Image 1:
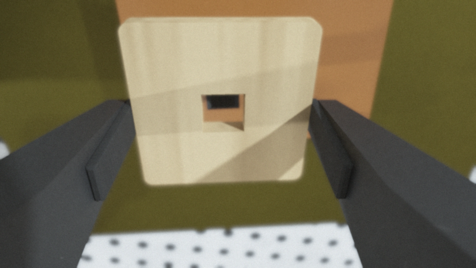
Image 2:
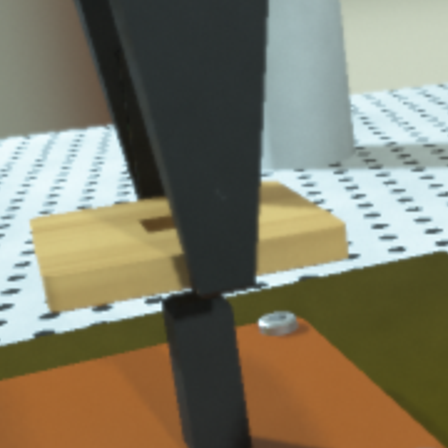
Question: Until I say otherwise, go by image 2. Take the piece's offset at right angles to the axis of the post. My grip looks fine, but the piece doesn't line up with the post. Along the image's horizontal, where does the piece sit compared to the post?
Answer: To the left of it.

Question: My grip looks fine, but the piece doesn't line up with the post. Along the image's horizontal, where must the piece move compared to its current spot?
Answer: To the right of it.

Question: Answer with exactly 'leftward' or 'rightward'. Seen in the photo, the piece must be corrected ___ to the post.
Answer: rightward

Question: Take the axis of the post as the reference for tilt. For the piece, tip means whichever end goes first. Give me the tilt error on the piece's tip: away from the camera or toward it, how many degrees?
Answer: Toward the camera, 2°
